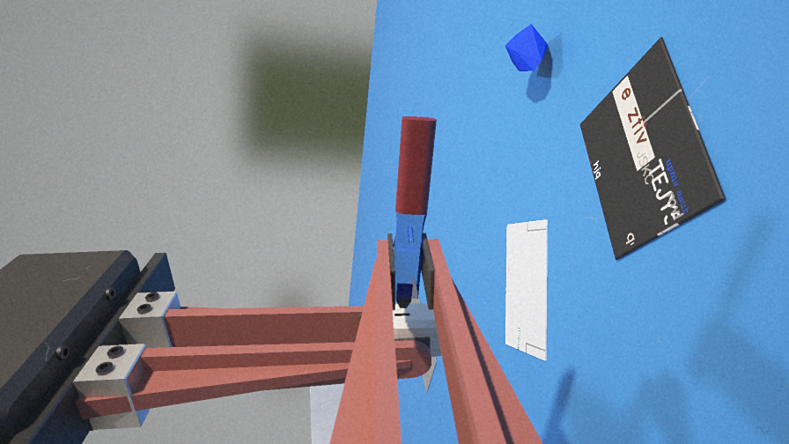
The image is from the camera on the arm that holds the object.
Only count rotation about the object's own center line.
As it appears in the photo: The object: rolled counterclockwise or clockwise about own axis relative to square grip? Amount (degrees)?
Clockwise, 1°

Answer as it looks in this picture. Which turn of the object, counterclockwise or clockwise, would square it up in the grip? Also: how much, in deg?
Counterclockwise, 1°
